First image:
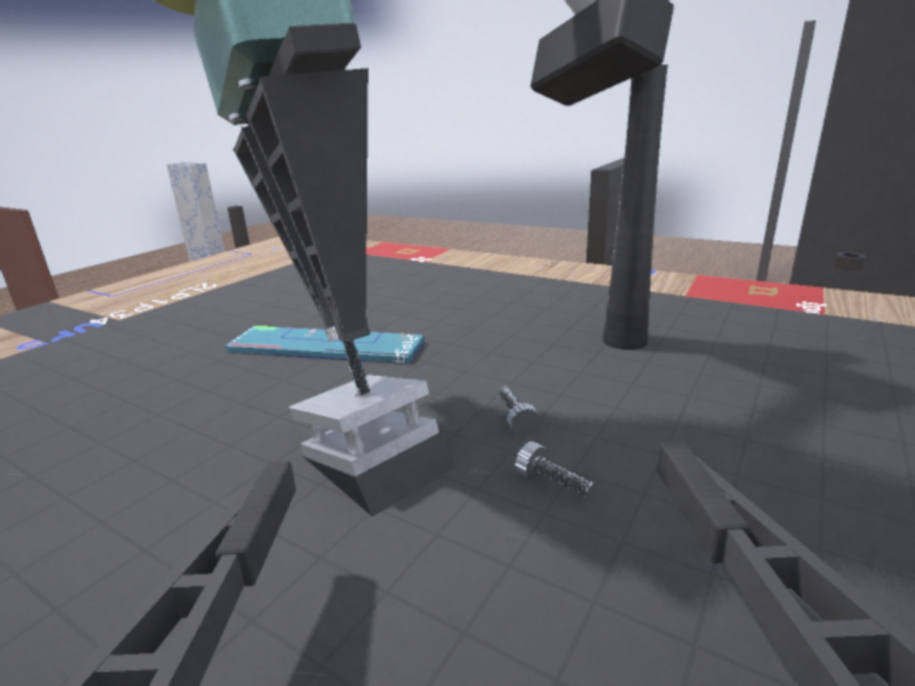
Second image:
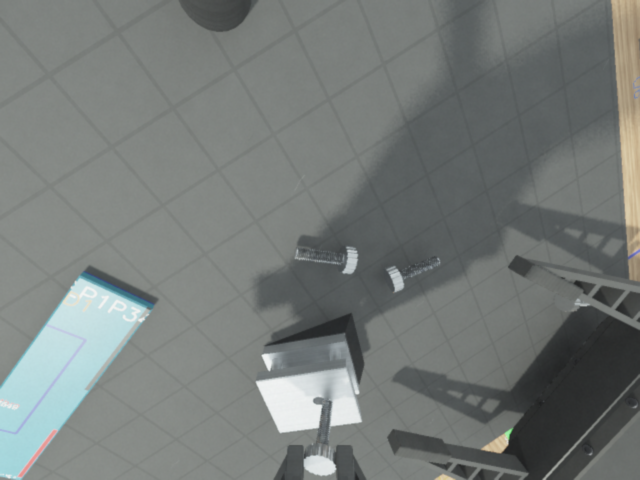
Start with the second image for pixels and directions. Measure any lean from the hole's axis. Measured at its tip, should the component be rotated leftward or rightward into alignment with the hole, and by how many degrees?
Leftward, 7°
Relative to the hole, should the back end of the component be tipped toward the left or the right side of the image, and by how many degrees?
Toward the right side, 7 degrees
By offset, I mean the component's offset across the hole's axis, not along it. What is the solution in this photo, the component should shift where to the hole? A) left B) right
A
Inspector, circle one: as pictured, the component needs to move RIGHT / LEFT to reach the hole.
Left
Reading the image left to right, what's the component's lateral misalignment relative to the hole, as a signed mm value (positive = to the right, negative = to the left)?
+3.9 mm
